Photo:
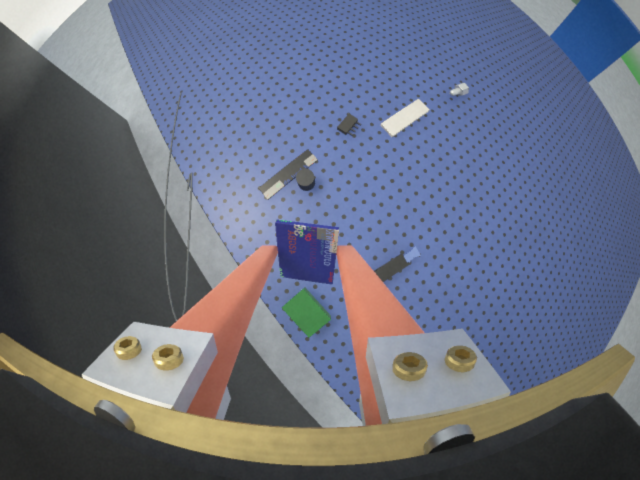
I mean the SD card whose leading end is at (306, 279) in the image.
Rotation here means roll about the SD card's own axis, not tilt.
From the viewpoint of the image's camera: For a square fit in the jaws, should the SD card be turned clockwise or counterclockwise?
Counterclockwise
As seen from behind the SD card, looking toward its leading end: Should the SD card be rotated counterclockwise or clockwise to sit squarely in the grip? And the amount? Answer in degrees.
9 degrees counterclockwise
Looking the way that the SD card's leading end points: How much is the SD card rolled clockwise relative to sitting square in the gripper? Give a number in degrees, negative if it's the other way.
9
